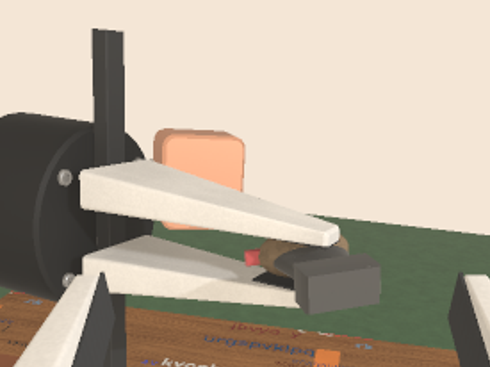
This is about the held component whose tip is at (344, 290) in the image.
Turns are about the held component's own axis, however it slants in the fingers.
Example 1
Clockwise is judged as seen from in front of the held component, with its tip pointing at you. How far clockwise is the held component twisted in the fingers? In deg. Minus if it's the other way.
-8
